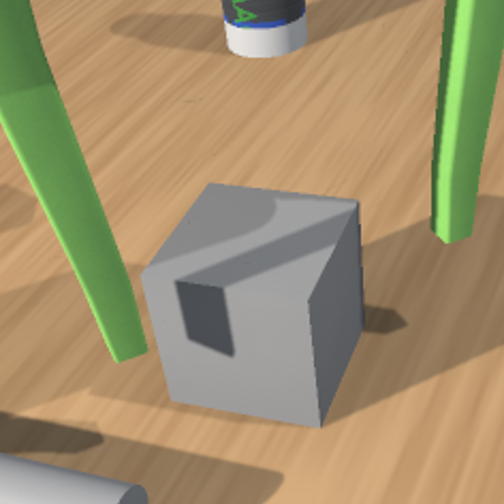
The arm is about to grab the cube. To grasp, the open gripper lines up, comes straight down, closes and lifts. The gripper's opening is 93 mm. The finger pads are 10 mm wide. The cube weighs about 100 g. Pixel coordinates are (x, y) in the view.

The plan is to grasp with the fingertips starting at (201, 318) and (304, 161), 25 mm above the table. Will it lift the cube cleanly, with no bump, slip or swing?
No
